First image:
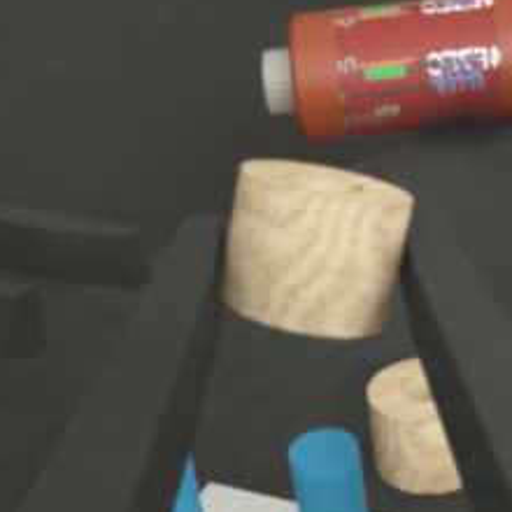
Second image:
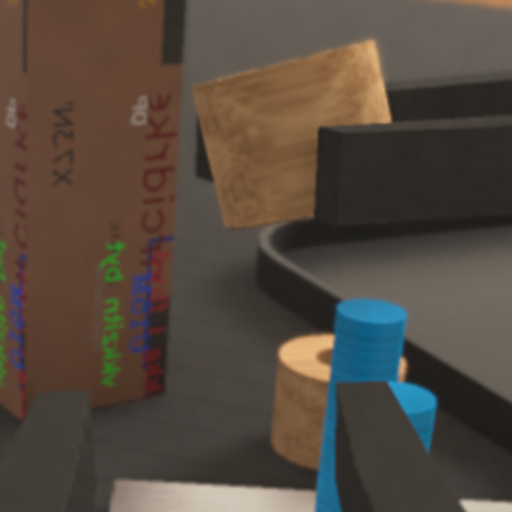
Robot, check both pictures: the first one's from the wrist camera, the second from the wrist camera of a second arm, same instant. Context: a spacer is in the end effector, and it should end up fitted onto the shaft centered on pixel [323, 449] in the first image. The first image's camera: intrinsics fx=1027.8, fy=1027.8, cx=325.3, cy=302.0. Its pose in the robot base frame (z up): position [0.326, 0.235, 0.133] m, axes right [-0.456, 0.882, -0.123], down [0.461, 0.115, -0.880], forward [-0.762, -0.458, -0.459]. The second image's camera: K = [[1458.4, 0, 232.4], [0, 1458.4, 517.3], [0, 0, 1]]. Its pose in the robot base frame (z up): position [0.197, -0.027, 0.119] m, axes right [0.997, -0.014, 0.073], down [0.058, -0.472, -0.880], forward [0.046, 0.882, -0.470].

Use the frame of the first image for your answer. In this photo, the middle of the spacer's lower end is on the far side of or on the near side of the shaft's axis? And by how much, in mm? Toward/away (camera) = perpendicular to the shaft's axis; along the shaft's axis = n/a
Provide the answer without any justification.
12.1 mm to the far side
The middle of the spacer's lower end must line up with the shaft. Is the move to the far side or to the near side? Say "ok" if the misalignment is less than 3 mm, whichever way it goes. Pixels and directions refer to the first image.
near side
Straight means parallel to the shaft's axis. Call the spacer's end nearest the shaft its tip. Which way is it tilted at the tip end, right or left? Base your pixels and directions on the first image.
left
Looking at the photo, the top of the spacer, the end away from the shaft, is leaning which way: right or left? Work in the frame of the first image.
right
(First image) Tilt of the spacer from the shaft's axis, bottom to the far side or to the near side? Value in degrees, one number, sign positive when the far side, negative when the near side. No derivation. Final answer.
-9
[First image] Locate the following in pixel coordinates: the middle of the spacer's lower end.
(302, 307)
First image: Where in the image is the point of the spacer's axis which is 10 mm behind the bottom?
(315, 241)
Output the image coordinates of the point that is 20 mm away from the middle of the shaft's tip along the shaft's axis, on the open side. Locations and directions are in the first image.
(304, 325)
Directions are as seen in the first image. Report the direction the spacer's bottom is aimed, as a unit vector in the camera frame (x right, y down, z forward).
[-0.19, 0.94, 0.28]
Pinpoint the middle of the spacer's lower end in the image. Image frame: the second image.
(314, 205)
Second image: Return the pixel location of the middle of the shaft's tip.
(371, 310)
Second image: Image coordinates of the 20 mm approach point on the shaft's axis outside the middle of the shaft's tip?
(389, 171)
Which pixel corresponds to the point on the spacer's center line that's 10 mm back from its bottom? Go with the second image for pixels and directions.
(297, 130)
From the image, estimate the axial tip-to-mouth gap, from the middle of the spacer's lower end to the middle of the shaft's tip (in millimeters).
16.4
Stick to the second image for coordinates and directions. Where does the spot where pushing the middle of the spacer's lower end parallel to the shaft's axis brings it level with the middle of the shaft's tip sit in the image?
(302, 322)
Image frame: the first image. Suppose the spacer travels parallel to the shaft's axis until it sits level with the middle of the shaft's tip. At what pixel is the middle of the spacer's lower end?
(317, 402)
